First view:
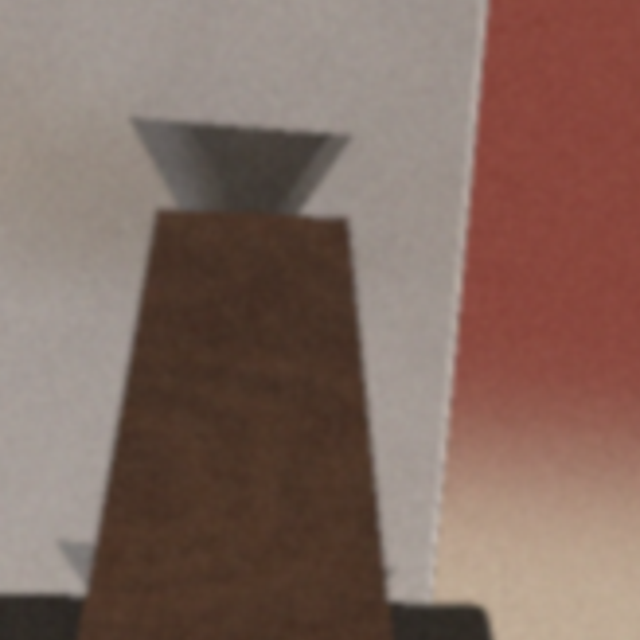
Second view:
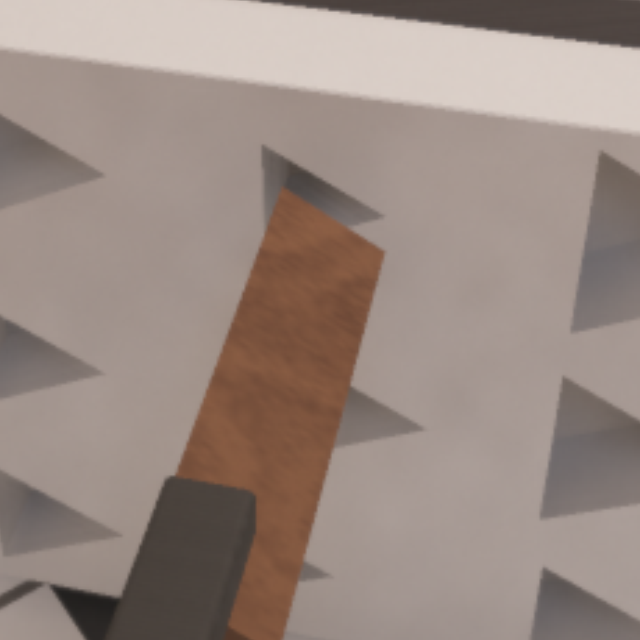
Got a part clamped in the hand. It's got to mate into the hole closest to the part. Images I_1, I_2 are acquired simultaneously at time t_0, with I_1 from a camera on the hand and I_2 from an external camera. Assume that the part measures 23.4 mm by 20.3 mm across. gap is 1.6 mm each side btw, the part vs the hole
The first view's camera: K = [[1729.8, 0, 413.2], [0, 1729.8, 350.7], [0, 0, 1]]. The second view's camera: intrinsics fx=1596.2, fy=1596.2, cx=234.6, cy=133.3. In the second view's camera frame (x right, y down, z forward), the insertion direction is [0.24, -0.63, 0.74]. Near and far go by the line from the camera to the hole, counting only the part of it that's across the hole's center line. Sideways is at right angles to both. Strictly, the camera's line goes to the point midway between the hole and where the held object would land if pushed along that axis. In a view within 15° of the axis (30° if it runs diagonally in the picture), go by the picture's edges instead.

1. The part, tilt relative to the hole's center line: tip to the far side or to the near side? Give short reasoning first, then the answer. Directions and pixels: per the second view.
If it were straight, the part would be seen about 45° from end-on
It's seen about 39° from end-on
Its back end leans 45 - 39 = 6° to the near side, so its tip points to the far side
Answer: far side
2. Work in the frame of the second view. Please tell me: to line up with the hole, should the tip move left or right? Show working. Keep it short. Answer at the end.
Tip at (315, 240), hole at (303, 204)
Gap along the axis ≈ 13.1 mm
Pushed straight in, it lands at (328, 196)
Its miss has a component of 21.7 px right
Scale that way ≈ 5.04 px/mm
Offset = 21.7 / 5.04 = 4.3 mm
Answer: left
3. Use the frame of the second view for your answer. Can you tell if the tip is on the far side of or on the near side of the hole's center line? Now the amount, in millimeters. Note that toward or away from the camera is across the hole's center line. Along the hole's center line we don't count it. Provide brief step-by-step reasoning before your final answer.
The second view: tip at (315, 240), hole at (303, 204)
The first view: tip at (251, 264), hole at (238, 188)
Let g be the gap along the axis, d the offset away from the second view's camera, and s the offset to the right in the second view
s ≈ 4.3 mm
In the second view it looks 5.9 mm out along the axis: 0.69 g + 0.72 d - 0.01 s = 5.9
In the first view it looks 4.8 mm across the axis (right is positive): -0.99 d + 0.1 s = 4.8
Solving: g = 13.2 mm, d = -4.4 mm
Answer: near side, 4.4 mm
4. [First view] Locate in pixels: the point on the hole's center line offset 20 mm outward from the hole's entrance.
(217, 243)
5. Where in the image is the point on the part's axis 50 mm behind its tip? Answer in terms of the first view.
(243, 459)
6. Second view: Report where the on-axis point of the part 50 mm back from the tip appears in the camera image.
(256, 420)
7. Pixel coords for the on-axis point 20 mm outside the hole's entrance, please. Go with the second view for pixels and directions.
(281, 274)
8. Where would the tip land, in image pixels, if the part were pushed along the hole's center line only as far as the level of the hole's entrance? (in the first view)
(263, 227)
